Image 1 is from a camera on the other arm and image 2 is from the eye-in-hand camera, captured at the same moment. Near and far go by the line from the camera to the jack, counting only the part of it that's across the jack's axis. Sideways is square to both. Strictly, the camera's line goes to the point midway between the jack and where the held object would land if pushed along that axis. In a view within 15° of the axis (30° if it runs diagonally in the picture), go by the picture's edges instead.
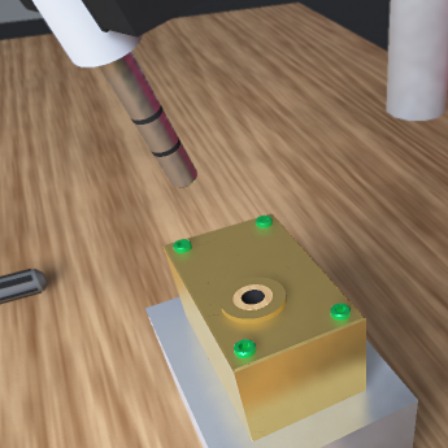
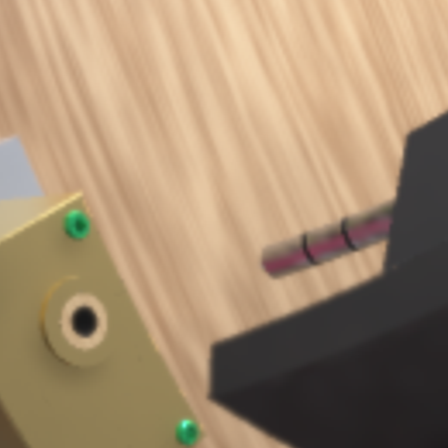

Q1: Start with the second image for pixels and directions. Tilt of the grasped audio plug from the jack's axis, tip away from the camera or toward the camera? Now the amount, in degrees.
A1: 9 deg toward

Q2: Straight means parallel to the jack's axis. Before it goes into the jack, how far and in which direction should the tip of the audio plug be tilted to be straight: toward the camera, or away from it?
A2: 9° away from the camera

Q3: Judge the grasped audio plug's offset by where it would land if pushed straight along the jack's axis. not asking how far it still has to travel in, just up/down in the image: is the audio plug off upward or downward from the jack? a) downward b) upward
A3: b

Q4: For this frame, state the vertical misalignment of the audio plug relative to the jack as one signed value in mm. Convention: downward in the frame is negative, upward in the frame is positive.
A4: +11.0 mm

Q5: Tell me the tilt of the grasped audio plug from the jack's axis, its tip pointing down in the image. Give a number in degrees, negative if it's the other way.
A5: +13

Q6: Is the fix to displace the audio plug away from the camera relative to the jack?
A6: No

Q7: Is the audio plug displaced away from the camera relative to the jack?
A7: Yes
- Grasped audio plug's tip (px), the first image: (186, 180)
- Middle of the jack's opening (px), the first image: (253, 297)
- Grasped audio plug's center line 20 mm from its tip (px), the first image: (137, 97)
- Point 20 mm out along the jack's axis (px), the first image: (241, 239)
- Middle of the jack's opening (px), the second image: (84, 321)
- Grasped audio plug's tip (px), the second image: (266, 264)
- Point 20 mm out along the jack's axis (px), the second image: (151, 325)
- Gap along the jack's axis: 42.7 mm
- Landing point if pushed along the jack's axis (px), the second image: (108, 271)
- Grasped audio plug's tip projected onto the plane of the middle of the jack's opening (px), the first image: (223, 321)
